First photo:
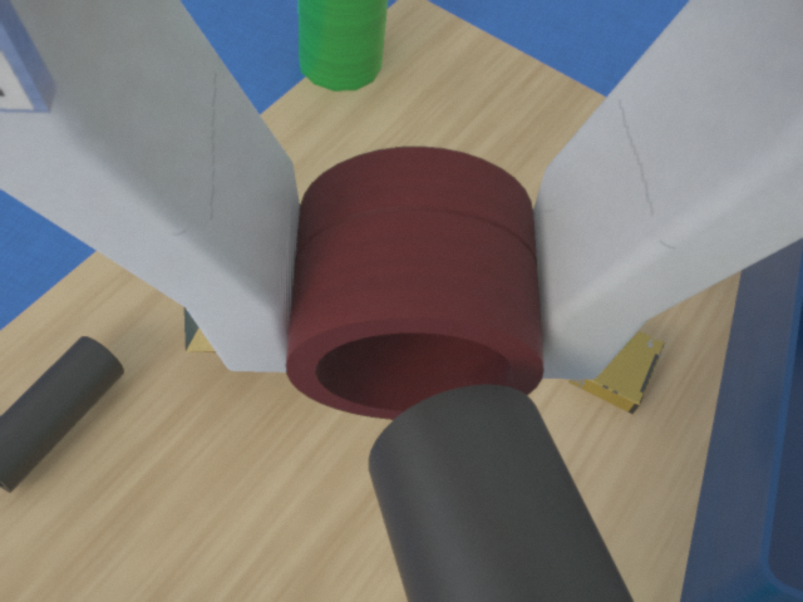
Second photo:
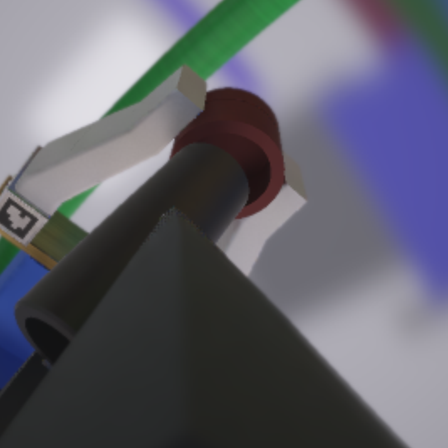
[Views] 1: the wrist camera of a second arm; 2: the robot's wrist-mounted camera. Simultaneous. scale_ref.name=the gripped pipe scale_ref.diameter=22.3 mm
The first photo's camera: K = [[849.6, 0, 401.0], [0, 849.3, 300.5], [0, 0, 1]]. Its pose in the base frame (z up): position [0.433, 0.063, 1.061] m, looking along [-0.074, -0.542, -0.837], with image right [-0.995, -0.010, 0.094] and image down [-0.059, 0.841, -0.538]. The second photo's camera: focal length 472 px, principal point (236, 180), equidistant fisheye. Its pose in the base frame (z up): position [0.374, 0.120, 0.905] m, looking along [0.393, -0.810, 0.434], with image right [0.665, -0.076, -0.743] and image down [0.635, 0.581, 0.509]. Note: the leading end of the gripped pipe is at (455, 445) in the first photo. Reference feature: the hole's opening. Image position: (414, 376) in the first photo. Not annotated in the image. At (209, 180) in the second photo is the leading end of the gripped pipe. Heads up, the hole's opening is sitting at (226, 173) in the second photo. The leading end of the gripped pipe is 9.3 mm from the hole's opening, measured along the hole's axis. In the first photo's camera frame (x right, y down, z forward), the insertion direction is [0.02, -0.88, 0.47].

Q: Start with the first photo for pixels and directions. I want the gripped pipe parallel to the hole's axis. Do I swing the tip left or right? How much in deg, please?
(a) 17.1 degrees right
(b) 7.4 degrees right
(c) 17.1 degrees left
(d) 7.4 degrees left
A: a
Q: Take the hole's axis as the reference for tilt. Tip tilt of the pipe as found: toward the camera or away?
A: As found, the tip is tilted 17.0° away from the camera.
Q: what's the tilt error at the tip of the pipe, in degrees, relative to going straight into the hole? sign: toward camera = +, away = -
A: -17.0°
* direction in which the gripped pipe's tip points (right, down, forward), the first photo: [-0.27, -0.67, 0.69]
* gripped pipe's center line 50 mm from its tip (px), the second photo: (90, 311)
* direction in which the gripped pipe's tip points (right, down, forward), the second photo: [0.42, -0.50, 0.75]
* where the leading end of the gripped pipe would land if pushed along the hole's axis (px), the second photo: (212, 162)
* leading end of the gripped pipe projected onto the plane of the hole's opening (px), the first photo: (454, 376)
